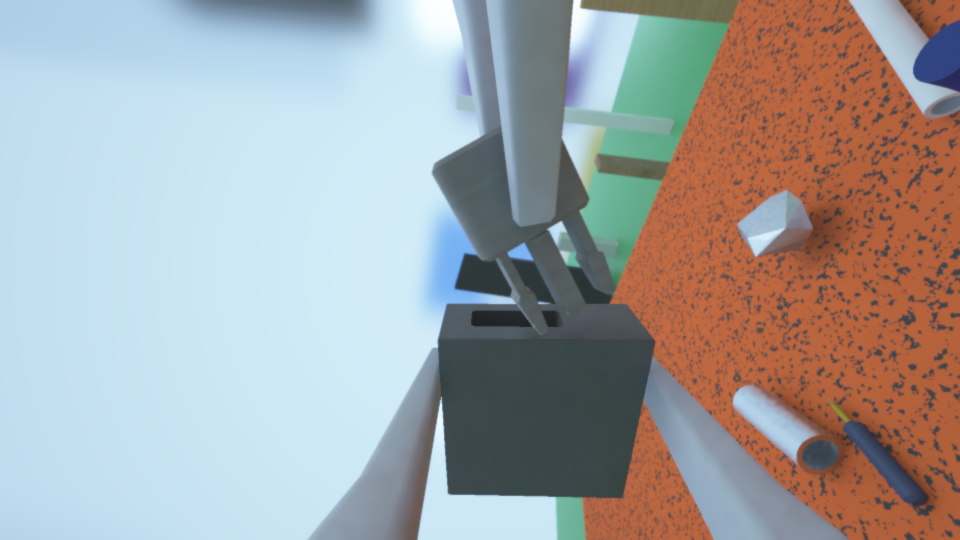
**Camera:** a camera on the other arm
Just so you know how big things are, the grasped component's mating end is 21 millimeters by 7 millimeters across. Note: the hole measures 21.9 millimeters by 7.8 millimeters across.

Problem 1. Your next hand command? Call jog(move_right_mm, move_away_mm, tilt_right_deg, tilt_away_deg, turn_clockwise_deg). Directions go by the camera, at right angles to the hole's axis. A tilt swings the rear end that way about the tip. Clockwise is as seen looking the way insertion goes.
jog(-12.7, 3.6, 29, -1, 14)

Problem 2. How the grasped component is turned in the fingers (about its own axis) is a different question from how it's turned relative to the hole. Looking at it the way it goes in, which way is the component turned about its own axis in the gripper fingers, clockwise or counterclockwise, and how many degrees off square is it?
2.2° counterclockwise

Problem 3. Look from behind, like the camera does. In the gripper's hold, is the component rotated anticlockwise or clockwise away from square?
It's rotated anticlockwise by 2.2 degrees.

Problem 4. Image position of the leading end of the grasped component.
x=572, y=307

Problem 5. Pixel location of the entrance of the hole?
x=516, y=318

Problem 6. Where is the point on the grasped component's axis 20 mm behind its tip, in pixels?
x=532, y=229

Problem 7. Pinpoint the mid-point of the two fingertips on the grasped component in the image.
x=520, y=214

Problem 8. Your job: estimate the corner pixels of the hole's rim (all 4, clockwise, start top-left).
x=472, y=310, x=558, y=310, x=564, y=326, x=470, y=326

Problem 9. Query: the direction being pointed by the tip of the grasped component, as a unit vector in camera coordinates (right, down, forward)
[0.48, 0.85, 0.23]

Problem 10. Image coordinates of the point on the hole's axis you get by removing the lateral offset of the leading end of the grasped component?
x=516, y=296

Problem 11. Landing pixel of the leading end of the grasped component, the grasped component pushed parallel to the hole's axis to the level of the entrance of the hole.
x=570, y=331
